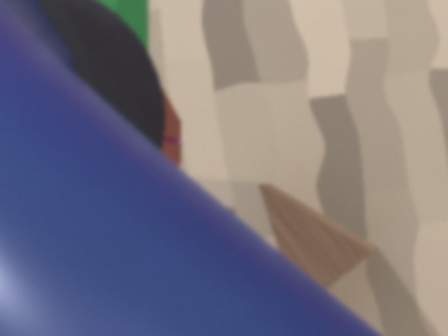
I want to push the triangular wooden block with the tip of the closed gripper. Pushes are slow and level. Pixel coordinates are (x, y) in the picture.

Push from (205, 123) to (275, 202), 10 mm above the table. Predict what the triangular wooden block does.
It slides along with almost no turn.
